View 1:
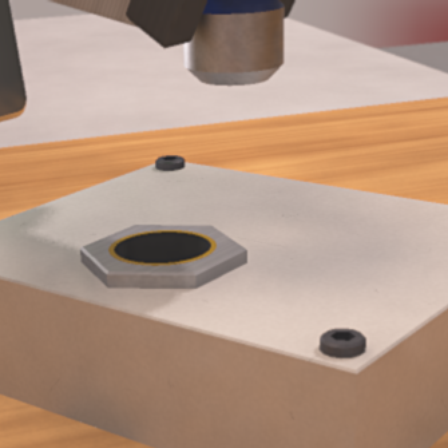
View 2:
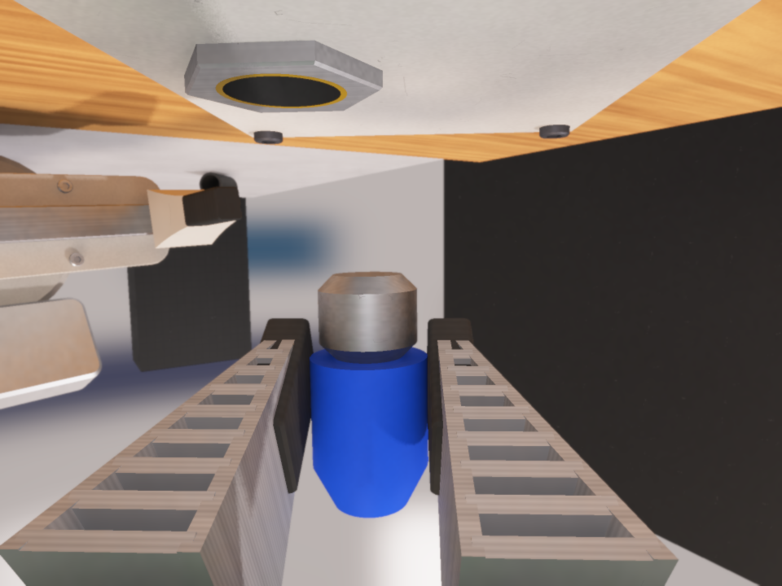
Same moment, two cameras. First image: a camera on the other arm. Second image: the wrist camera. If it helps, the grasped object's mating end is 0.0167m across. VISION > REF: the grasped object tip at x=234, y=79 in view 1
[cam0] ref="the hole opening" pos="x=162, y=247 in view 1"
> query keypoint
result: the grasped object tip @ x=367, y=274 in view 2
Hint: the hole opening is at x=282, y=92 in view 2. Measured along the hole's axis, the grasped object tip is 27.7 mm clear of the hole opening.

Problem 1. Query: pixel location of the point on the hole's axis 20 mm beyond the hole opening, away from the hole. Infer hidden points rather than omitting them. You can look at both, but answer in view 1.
x=156, y=133
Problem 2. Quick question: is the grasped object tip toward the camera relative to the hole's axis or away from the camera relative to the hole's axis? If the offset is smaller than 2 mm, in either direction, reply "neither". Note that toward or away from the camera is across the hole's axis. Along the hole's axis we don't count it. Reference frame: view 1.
away
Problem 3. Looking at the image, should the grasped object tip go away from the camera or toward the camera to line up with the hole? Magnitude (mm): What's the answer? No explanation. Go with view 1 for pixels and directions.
toward, 4.1 mm
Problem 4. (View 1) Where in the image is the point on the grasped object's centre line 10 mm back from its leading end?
x=233, y=16
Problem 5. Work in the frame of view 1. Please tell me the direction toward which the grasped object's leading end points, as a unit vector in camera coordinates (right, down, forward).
[0.03, 0.89, 0.45]
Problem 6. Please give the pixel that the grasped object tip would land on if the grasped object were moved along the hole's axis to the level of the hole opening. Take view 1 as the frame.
x=237, y=237
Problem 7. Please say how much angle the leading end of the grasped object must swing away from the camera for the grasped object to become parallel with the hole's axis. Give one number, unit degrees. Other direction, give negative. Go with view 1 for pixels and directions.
0
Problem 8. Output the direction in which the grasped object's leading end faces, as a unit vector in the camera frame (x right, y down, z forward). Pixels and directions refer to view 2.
[-0.01, -0.99, -0.11]
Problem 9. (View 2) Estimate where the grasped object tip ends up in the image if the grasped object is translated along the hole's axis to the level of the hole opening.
x=364, y=104
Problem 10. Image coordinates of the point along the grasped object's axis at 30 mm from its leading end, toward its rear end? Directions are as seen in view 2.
x=370, y=445
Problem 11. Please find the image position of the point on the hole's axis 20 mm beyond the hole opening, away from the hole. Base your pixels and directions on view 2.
x=287, y=227
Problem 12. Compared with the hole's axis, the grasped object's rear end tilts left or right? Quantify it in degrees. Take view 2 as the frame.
0°
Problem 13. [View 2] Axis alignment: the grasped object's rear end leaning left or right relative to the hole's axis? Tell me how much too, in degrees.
0°
